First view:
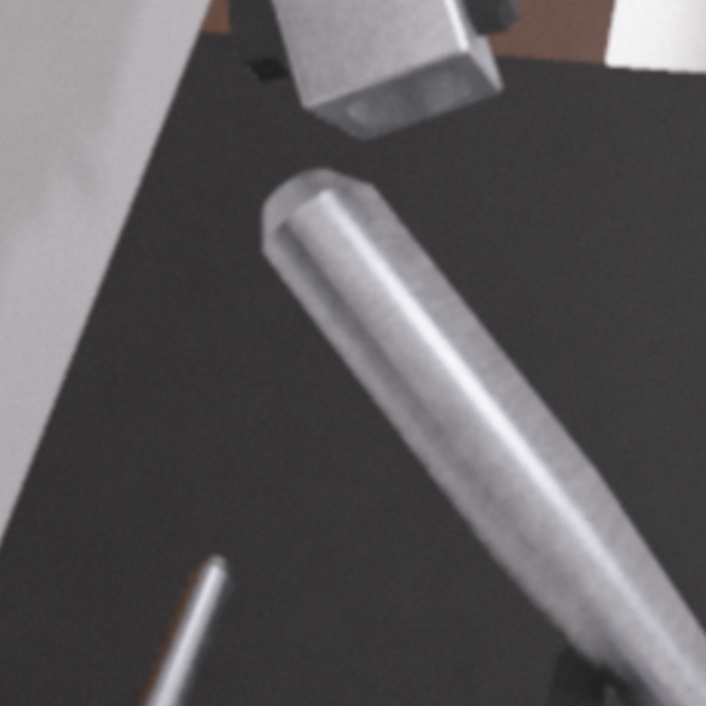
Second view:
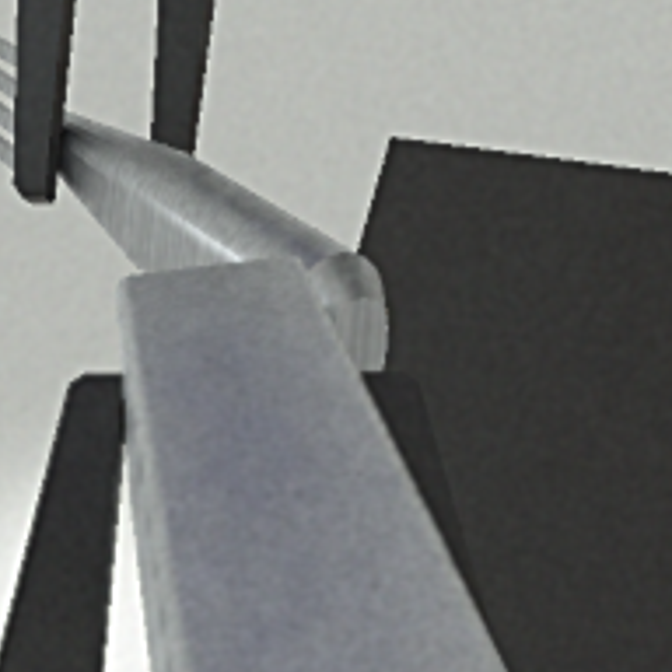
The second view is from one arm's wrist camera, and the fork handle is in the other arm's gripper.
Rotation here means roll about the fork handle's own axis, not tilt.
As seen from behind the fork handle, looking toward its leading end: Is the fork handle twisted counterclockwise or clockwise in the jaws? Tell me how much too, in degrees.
Counterclockwise, 11°
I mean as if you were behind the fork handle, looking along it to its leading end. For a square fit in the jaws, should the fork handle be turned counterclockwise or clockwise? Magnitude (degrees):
Clockwise, 11°
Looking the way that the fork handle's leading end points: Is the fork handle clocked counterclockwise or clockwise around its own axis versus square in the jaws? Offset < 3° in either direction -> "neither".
Counterclockwise
